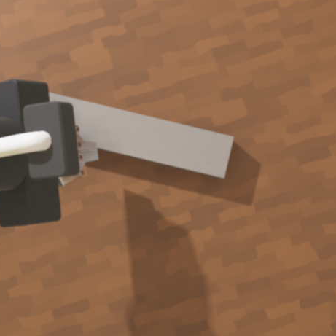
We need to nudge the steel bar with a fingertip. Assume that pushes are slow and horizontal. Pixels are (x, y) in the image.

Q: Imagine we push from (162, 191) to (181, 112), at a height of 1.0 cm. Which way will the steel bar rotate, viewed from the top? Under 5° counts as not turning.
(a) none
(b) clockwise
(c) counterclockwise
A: c
